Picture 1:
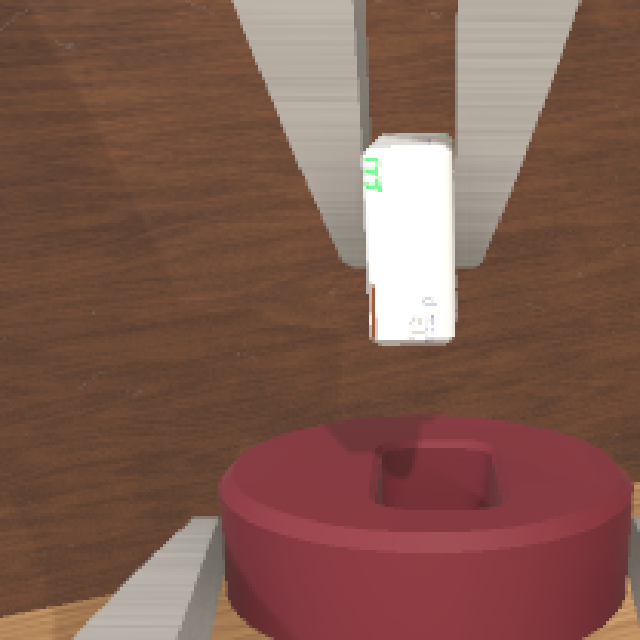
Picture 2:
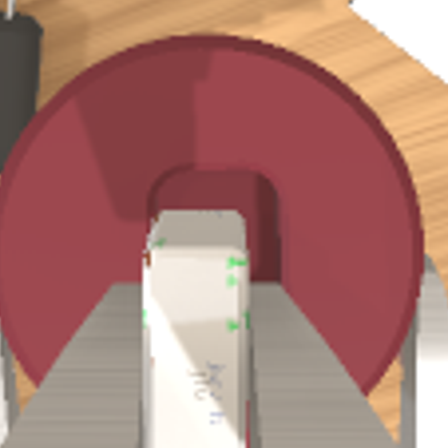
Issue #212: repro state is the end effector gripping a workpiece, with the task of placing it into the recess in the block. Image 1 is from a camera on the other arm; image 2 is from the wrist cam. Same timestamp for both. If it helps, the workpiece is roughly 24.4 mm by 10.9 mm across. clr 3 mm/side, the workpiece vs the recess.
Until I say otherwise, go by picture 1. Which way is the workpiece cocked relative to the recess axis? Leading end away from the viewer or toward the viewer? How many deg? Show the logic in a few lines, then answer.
If it were straight, the workpiece would be seen about 80° from end-on
It's seen about 77° from end-on
Its rear end leans 80 - 77 = 3° toward the viewer, so its leading end points away from the viewer
=> 3° away

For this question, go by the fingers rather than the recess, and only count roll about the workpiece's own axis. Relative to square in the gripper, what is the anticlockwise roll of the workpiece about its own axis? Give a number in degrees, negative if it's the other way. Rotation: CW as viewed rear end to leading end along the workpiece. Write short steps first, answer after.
Across its leading end, its midline runs from (383, 324) to (449, 323)
Square in the fingers, that would run from (383, 324) to (449, 323)
So it's rolled about 0°
=> 0

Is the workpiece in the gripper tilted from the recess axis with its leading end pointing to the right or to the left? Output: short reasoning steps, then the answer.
Leading end at (416, 324)
20 mm back along its center line: (411, 170)
If it were straight, that would be at (416, 169)
The difference has a component of 4.9 px to the left
At about 7.72 px/mm, that's 4.9 / 7.72 = 0.6 mm
Its rear end leans asin(0.6 / 20) = 2° that way, so its leading end points to the right
=> Right

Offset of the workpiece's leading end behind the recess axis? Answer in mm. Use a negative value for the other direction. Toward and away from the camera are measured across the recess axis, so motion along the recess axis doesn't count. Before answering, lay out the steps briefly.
Leading end at (416, 324), recess at (438, 471)
Gap along the axis ≈ 20.8 mm
Pushed straight in, it lands at (416, 470)
Its miss has a component of 1.0 px away from the viewer
Scale that way ≈ 2.1 px/mm
Offset = 1.0 / 2.1 = 0.5 mm
=> 0.5

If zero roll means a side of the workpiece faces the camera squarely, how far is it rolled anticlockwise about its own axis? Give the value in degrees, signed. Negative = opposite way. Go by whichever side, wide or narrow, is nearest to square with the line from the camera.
-3
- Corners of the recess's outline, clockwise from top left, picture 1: (382, 441), (490, 442), (505, 507), (375, 506)
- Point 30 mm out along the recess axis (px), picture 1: (440, 255)
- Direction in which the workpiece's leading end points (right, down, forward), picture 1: [0.03, 0.92, 0.40]
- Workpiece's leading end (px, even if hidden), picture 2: (198, 308)
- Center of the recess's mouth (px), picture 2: (220, 283)
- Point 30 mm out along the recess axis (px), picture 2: (227, 326)
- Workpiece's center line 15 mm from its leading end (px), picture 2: (196, 342)
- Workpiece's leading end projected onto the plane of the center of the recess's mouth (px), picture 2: (196, 280)

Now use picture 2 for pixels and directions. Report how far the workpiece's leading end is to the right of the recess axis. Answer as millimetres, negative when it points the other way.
-3.2
